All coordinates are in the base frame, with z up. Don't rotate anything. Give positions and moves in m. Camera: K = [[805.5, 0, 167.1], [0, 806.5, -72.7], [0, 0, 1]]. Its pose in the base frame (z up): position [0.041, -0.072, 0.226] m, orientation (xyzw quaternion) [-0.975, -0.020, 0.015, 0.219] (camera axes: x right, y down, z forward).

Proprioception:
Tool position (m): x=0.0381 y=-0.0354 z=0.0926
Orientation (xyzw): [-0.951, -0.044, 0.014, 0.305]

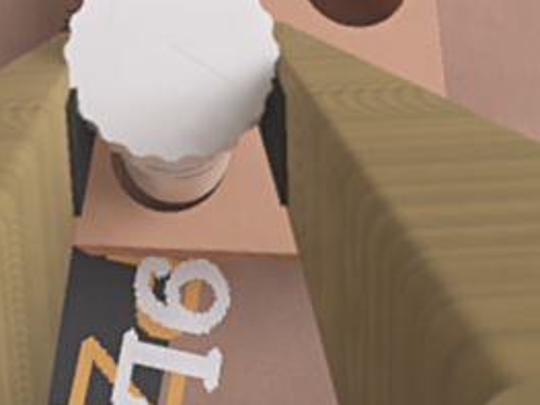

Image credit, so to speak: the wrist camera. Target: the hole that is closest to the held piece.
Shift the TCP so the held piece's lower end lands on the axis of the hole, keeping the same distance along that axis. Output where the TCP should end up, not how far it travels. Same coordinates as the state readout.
x=0.0364 y=-0.0355 z=0.0926

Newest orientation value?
[-0.951, -0.044, 0.014, 0.305]

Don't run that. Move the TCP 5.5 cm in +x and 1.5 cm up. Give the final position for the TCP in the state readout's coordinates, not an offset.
x=0.0931 y=-0.0354 z=0.1076
